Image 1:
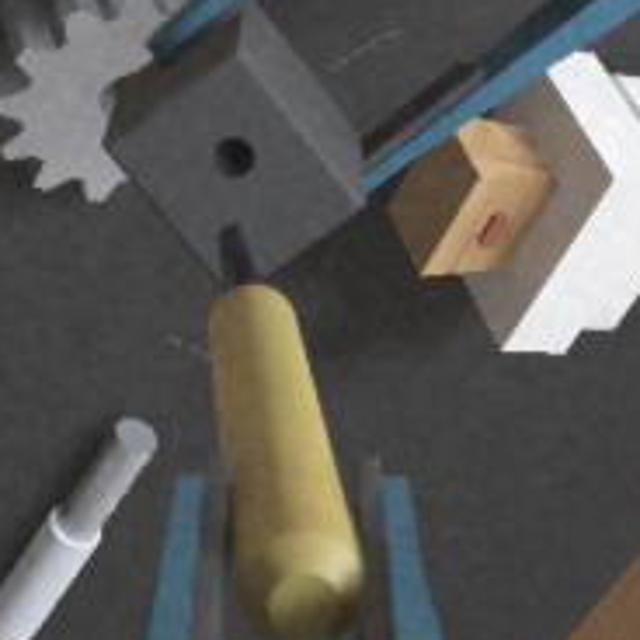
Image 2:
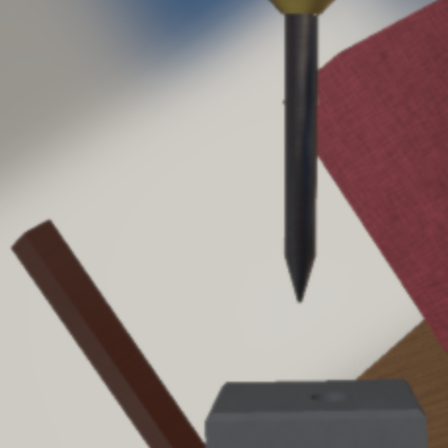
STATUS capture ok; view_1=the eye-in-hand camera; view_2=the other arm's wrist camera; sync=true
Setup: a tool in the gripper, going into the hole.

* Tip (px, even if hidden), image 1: (232, 226)
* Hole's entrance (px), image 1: (233, 157)
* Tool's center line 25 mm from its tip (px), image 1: (244, 286)
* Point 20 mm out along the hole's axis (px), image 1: (227, 212)
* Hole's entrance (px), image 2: (331, 396)
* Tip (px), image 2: (299, 302)
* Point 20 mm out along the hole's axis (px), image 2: (328, 245)
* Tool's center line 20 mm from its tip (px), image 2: (300, 152)
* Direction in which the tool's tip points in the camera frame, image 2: [-0.01, 0.97, 0.24]
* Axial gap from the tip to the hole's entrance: 12.4 mm
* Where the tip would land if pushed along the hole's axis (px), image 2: (301, 393)
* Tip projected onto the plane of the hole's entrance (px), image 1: (236, 192)
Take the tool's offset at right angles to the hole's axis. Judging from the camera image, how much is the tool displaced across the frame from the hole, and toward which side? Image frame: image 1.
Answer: 0.9 mm toward the right
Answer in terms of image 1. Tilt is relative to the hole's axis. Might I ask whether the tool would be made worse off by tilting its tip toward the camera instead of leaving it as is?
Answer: No
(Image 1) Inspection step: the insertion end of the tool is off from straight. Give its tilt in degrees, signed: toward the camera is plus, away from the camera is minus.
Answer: -7°
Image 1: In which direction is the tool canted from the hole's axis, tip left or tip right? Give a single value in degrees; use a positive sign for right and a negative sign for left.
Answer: -4
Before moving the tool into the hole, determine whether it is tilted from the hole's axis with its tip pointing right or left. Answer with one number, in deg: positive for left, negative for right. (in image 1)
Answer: 4
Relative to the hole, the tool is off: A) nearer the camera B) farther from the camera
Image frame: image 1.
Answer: B
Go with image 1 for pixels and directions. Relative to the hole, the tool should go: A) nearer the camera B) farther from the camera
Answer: A
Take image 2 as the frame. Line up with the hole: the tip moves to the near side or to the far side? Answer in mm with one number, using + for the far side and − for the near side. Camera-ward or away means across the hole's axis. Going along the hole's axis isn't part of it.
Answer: -2.6
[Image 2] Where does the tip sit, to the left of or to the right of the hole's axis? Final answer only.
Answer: Left
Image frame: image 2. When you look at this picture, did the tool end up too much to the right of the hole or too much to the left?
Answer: left
